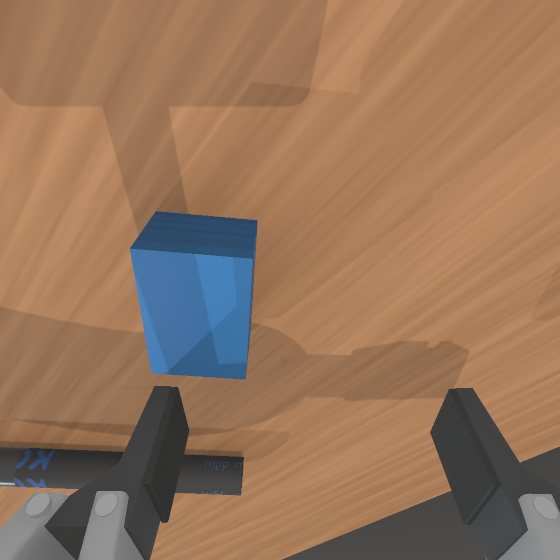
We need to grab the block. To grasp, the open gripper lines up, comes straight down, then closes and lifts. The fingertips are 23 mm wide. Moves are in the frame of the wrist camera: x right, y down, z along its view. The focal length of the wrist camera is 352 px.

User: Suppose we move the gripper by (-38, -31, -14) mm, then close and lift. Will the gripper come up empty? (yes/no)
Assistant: no

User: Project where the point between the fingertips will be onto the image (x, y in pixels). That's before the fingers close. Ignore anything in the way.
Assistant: (182, 318)

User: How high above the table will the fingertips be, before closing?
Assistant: 15 mm
